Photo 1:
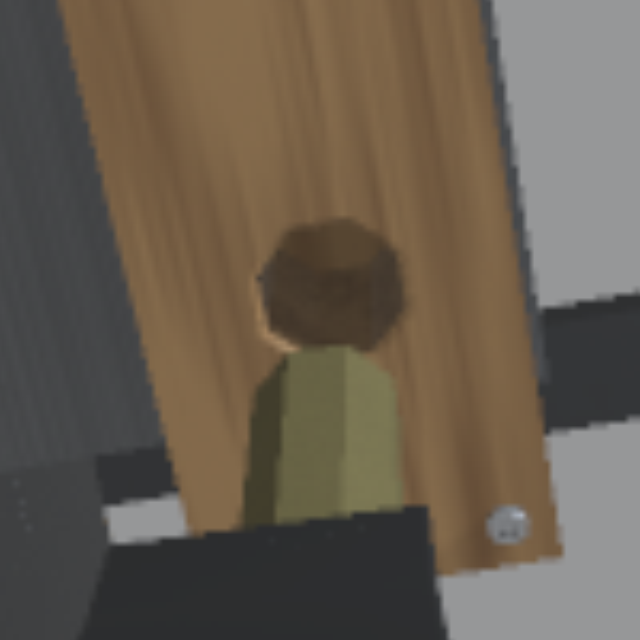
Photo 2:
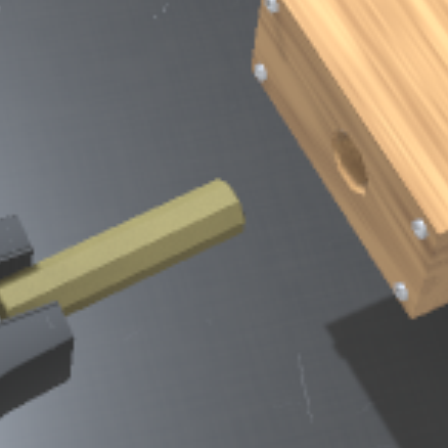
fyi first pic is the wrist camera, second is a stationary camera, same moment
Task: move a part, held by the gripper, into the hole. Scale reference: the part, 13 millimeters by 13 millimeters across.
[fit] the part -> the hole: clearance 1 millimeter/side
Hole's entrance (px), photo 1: (331, 294)
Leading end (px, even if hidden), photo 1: (327, 409)
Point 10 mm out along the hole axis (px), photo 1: (331, 331)
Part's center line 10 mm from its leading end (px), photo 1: (325, 460)
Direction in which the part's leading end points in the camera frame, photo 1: [0.02, -0.52, 0.85]
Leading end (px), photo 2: (232, 204)
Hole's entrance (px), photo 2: (349, 161)
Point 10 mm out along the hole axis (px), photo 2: (313, 176)
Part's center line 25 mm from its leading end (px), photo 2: (140, 248)
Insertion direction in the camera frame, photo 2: [0.88, -0.34, 0.34]
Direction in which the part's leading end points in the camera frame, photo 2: [0.86, -0.38, 0.34]
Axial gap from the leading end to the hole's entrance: 0.032 m
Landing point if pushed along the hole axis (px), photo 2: (346, 157)
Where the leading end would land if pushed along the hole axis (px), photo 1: (327, 281)
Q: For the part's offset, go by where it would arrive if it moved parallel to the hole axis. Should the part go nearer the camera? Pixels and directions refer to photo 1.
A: No
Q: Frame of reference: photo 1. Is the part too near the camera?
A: Yes
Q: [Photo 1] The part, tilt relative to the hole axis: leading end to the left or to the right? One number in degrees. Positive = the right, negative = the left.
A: 0.8
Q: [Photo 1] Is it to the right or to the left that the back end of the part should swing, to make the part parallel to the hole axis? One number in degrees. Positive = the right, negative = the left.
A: 0.8
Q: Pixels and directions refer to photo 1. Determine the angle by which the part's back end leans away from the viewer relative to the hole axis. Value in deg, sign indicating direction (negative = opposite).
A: 2.3
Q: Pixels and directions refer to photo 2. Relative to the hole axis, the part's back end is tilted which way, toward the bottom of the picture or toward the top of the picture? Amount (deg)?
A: Down, 2.5°
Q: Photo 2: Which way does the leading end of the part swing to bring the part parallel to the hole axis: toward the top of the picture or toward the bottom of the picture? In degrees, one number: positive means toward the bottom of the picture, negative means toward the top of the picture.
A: 2.5
